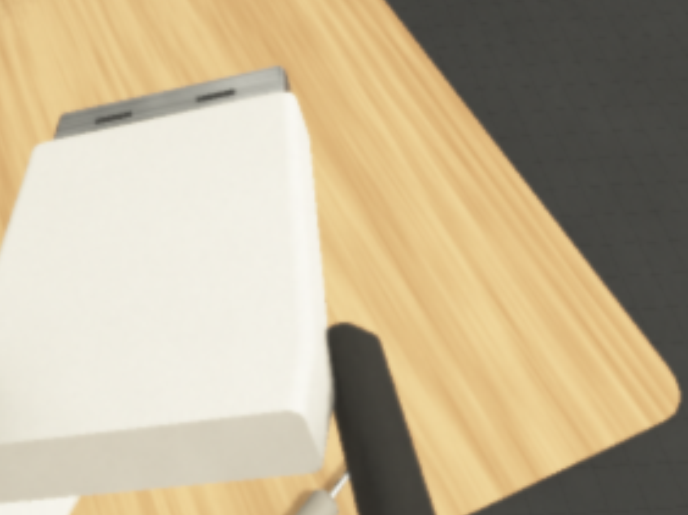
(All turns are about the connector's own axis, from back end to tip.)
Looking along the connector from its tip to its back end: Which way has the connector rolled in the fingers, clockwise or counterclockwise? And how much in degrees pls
18° clockwise

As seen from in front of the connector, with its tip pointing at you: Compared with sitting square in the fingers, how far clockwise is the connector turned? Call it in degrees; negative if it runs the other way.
18

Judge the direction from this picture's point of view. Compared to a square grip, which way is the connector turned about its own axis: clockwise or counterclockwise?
counterclockwise
